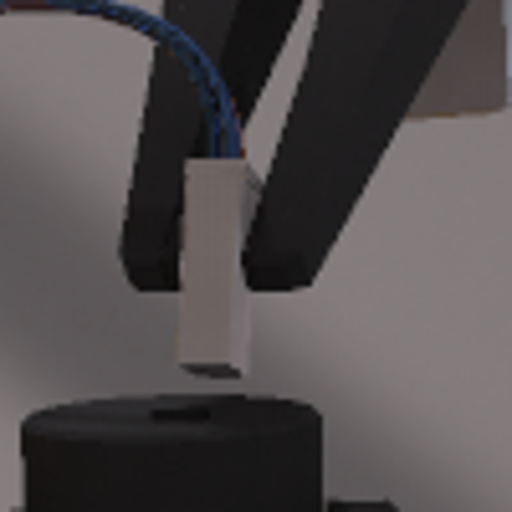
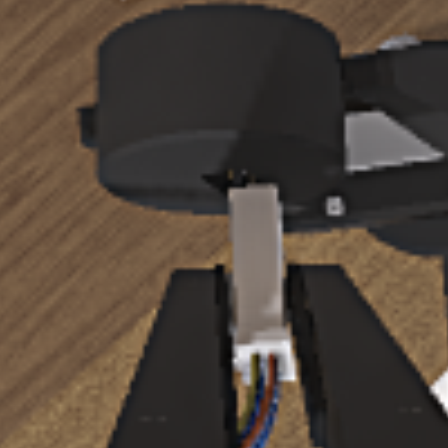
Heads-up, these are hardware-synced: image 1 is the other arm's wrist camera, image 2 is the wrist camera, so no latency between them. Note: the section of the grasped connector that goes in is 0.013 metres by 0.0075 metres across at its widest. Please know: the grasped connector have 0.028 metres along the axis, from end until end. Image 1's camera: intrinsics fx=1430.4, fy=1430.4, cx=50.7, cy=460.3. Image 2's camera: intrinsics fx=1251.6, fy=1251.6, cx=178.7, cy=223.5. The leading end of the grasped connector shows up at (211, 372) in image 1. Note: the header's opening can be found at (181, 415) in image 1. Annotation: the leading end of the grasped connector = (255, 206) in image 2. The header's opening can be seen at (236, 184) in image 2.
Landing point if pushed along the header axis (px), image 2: (254, 174)
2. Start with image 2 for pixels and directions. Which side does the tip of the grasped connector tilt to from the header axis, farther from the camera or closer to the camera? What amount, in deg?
Farther, 14 deg
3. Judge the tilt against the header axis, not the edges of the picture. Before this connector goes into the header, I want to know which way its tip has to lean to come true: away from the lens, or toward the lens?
Toward the lens
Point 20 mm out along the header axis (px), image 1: (177, 266)
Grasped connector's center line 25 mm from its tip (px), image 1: (225, 192)
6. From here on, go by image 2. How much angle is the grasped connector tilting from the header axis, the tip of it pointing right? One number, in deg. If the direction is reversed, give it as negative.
-1
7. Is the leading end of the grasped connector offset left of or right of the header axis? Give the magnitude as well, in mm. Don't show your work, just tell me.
Right, 3.1 mm
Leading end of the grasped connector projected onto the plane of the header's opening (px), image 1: (212, 410)
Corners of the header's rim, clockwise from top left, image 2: (197, 175), (243, 168), (273, 191), (229, 198)
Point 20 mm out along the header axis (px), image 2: (239, 301)
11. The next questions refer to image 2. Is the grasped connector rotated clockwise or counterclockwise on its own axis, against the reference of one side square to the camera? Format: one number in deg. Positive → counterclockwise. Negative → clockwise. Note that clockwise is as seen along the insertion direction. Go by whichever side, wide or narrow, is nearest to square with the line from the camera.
3
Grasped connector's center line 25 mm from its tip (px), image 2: (264, 346)
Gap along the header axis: 5.3 mm
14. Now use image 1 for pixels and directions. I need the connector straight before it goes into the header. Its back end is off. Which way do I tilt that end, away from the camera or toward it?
Toward the camera.
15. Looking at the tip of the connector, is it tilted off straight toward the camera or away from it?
Toward
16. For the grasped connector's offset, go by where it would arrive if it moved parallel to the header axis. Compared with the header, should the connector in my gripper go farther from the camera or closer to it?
It should go closer to the camera.
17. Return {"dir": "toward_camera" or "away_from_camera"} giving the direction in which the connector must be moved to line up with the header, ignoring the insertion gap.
{"dir": "toward_camera"}
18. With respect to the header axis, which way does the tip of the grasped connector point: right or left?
Left
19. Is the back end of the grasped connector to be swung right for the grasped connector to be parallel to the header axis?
No
